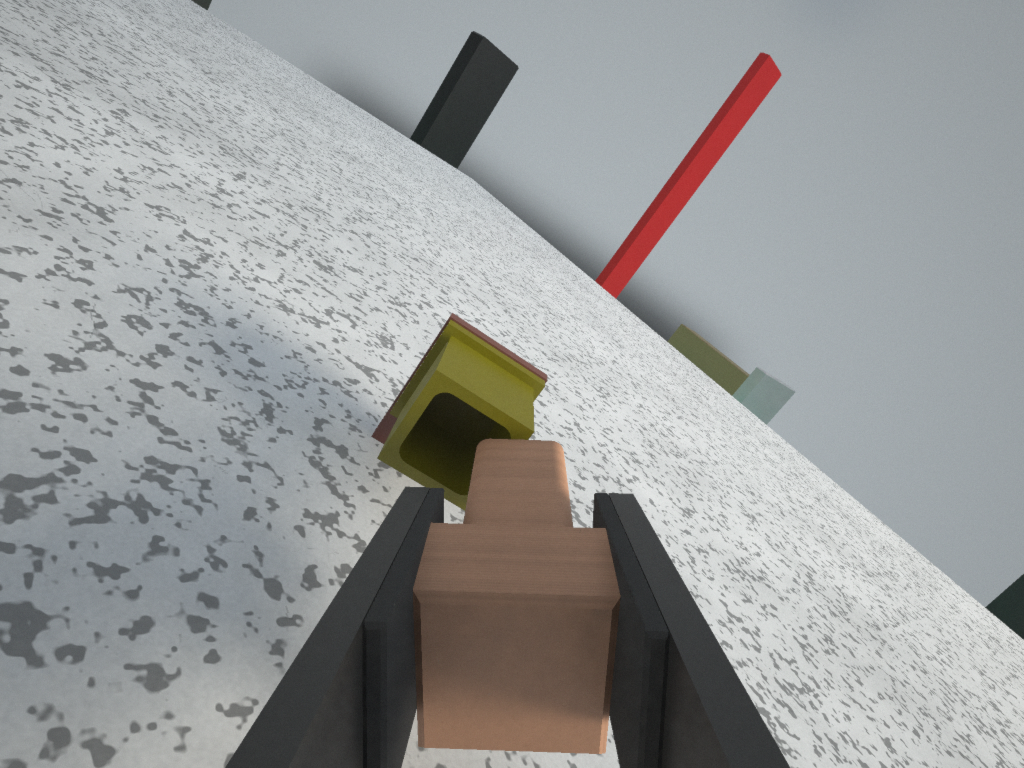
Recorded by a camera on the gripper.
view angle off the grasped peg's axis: 27.5°
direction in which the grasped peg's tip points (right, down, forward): [0.02, -0.33, 0.94]
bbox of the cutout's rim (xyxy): [393, 386, 516, 500]
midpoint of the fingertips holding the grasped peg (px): (517, 552)

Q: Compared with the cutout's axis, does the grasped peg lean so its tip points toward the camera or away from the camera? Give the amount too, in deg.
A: 0.0°
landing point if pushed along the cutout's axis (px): (519, 473)
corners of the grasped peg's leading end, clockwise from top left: (481, 440), (559, 443), (555, 511), (480, 509)

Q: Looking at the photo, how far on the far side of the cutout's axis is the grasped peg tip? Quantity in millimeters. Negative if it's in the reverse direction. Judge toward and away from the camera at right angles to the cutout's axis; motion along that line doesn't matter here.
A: 4

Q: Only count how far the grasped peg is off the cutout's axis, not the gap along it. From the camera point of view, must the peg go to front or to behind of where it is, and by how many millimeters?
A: To front, 4 mm

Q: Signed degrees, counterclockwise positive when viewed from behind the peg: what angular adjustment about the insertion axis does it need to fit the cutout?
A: -32.7
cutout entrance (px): (454, 445)

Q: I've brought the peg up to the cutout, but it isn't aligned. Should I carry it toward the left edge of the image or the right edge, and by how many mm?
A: The left edge, 13 mm
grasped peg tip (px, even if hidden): (519, 476)
